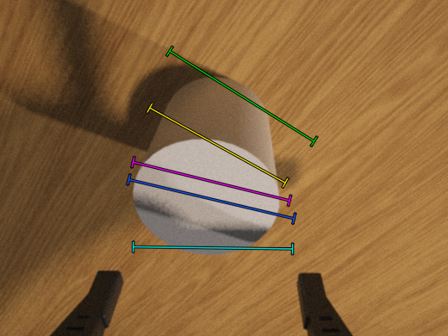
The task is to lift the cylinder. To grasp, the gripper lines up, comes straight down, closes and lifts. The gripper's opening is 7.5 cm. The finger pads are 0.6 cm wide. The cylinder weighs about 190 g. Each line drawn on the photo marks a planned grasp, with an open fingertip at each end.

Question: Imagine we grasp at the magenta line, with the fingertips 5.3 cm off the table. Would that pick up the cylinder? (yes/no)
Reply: yes
